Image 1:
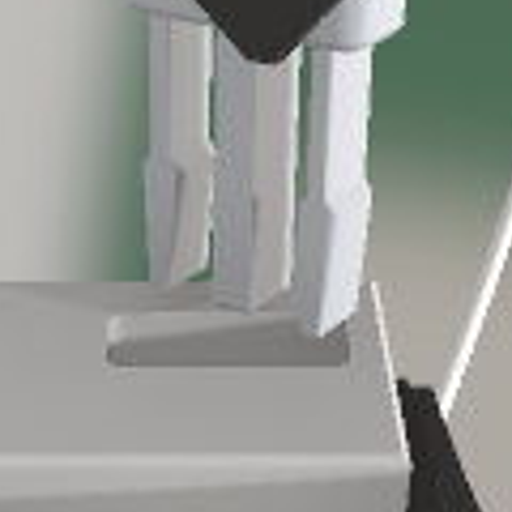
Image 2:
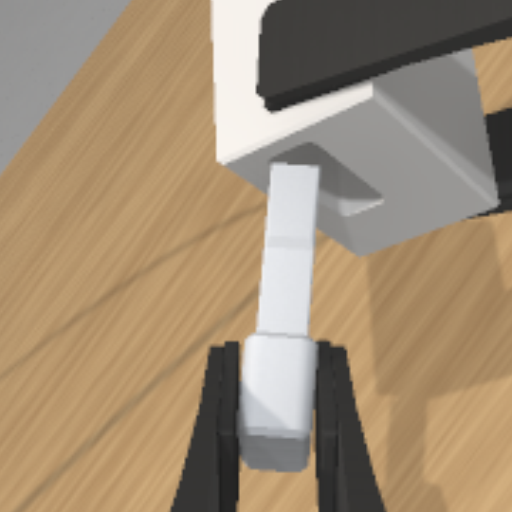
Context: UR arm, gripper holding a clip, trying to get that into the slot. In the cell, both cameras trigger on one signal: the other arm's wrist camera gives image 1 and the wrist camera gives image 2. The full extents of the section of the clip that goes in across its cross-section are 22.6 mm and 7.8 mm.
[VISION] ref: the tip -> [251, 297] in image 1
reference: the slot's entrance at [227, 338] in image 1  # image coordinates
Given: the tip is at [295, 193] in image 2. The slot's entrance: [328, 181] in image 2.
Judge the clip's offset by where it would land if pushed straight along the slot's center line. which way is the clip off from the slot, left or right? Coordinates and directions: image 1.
right
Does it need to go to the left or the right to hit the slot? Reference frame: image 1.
left
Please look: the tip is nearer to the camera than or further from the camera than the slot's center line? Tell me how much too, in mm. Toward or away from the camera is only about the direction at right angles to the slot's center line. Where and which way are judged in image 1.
5 mm further
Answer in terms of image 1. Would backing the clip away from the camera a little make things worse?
Yes
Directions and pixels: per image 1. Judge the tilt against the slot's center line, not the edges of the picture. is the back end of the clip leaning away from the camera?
yes
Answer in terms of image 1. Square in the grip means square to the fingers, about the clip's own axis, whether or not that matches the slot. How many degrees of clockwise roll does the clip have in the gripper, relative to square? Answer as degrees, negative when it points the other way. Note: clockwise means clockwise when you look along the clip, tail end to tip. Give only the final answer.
0
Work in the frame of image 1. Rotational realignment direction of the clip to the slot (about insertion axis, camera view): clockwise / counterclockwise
counterclockwise
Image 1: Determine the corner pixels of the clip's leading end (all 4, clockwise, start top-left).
[148, 285], [191, 260], [357, 309], [318, 338]
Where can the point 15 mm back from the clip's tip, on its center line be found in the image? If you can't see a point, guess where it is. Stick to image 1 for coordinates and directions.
[255, 159]
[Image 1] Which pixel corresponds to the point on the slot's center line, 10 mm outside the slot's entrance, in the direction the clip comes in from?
[229, 255]
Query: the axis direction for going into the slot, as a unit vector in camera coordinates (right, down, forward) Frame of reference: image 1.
[0.00, 0.82, 0.57]
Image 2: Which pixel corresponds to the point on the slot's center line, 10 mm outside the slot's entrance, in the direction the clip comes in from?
[333, 233]
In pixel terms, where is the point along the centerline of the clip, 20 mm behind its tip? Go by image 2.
[286, 305]
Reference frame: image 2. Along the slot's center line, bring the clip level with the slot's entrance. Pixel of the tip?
[294, 185]
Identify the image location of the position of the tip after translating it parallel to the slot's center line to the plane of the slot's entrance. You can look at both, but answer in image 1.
[251, 309]
